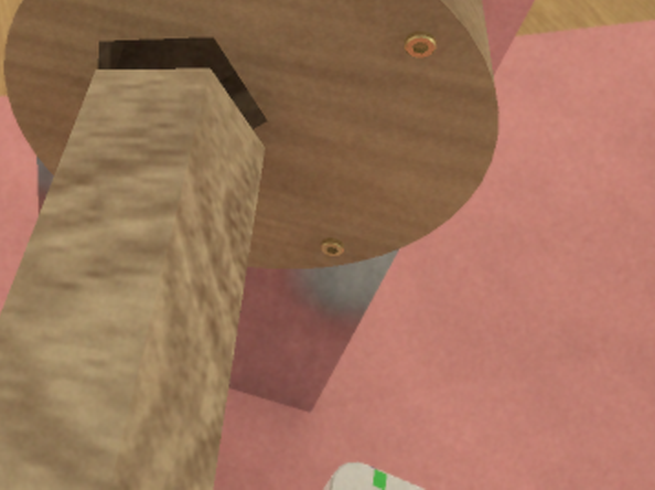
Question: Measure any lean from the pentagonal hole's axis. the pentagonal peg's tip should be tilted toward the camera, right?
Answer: no
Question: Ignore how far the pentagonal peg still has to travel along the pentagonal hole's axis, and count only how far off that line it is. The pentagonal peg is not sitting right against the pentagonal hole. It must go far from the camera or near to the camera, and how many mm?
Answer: Near to the camera, by 2.0 mm.
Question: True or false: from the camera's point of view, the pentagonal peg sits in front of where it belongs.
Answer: False
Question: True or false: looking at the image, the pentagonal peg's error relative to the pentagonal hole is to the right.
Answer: True
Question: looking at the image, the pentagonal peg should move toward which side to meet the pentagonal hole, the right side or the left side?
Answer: the left side
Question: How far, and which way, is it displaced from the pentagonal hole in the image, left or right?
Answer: 1.0 mm right
